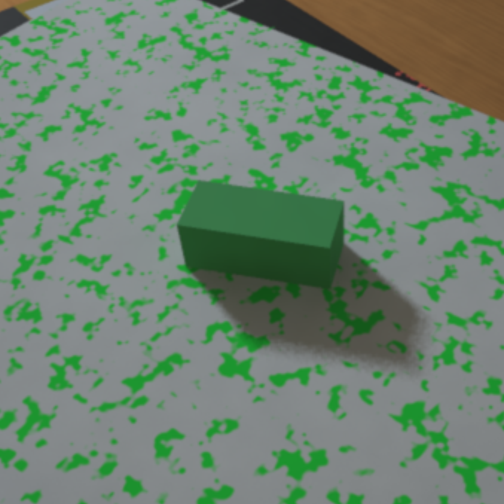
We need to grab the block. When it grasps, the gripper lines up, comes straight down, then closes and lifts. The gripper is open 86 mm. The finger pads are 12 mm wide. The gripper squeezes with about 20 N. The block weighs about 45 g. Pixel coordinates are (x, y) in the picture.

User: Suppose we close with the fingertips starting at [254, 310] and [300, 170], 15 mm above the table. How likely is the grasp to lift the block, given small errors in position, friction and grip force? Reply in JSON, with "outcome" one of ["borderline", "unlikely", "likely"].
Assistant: {"outcome": "likely"}
